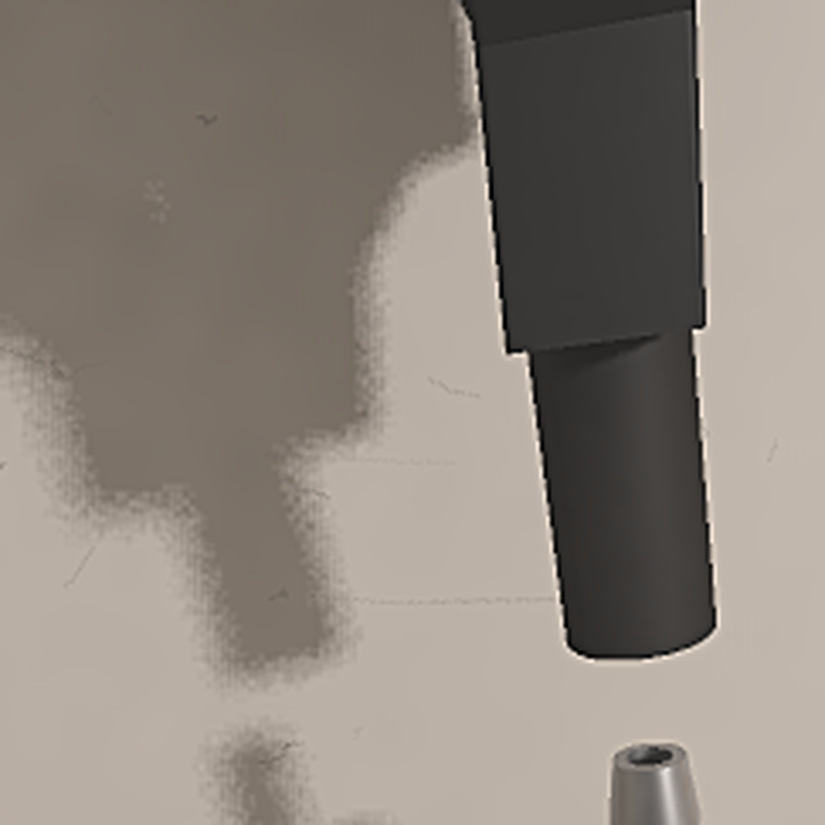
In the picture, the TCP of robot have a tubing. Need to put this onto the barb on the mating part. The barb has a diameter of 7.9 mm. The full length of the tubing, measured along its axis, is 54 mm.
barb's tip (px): [649, 756]
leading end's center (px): [640, 635]
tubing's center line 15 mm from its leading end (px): [622, 463]
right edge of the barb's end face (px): [686, 753]
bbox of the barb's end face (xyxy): [612, 742, 686, 770]
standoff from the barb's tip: 8.2 mm
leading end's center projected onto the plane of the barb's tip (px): [648, 721]
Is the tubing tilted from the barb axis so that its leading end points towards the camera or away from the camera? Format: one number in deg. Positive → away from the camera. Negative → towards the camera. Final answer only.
2
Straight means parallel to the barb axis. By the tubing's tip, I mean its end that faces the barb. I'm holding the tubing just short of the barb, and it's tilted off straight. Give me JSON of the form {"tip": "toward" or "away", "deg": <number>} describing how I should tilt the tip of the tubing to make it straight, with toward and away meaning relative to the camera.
{"tip": "toward", "deg": 2}
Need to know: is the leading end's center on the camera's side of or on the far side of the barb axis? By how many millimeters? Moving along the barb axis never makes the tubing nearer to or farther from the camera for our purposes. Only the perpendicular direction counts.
8.3 mm to the far side
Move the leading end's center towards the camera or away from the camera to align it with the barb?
towards
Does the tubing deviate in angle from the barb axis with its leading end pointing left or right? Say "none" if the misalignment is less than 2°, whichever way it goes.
none
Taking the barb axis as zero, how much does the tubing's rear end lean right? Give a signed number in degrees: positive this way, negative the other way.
-1
